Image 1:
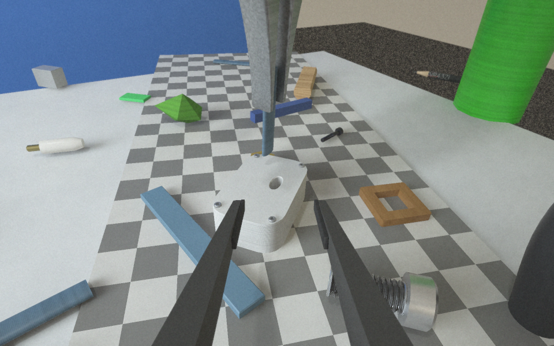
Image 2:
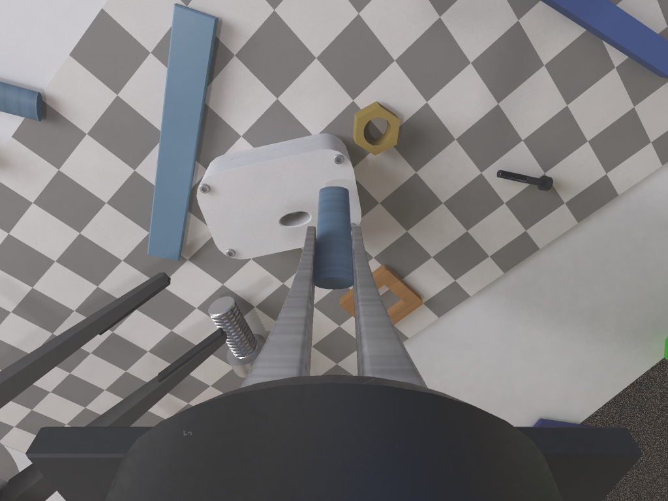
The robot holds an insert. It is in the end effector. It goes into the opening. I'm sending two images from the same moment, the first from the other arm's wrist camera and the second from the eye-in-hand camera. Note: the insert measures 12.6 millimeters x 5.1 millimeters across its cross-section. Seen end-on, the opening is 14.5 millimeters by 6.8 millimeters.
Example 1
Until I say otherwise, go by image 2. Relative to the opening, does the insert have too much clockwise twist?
Yes.

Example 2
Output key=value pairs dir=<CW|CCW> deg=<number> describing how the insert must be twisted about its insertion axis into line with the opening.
dir=CCW deg=11.0

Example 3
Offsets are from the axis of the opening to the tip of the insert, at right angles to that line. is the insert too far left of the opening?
no

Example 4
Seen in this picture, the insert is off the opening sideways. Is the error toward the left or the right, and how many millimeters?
Toward the right, 18.2 mm

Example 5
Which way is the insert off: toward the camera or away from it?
Toward the camera, 16.6 mm.

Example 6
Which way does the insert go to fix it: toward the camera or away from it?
Away from the camera, 16.6 mm.

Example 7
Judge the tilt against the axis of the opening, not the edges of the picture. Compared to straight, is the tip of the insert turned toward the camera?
Yes

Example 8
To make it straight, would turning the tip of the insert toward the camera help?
No

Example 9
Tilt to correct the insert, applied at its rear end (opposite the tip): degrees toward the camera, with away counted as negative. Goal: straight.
4.1°

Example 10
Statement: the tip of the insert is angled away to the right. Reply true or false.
true
